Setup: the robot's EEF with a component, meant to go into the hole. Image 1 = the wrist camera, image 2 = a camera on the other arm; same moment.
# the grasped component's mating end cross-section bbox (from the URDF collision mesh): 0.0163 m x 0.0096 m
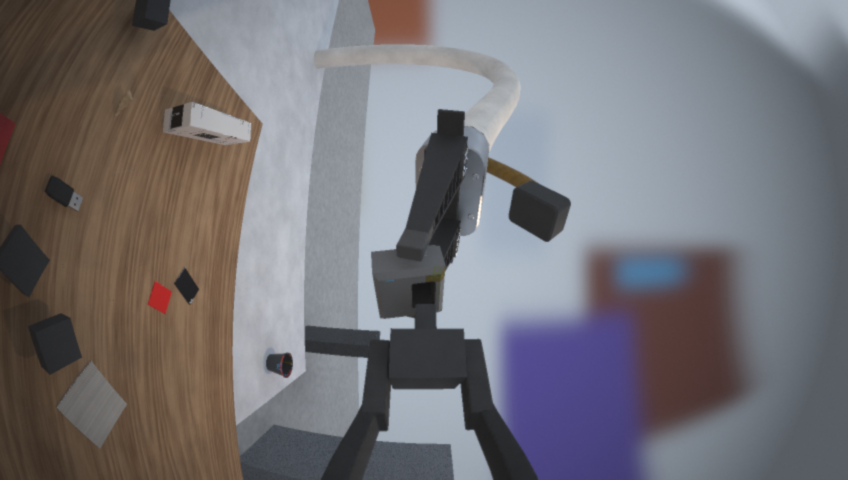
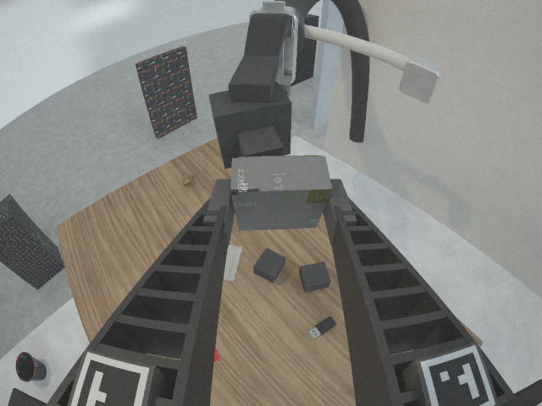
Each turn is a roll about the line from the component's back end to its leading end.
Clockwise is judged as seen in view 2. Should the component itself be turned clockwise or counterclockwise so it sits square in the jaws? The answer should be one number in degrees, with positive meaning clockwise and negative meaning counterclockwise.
+1.4
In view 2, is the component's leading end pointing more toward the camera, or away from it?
Toward
